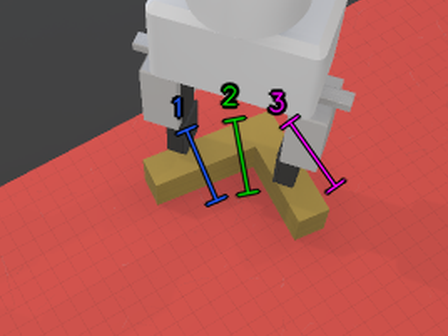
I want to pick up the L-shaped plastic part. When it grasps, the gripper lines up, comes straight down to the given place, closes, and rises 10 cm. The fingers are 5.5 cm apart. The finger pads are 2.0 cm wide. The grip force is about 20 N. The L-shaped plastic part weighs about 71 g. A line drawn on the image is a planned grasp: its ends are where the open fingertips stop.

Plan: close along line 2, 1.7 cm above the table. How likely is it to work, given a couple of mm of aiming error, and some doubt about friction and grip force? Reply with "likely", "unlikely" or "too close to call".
likely
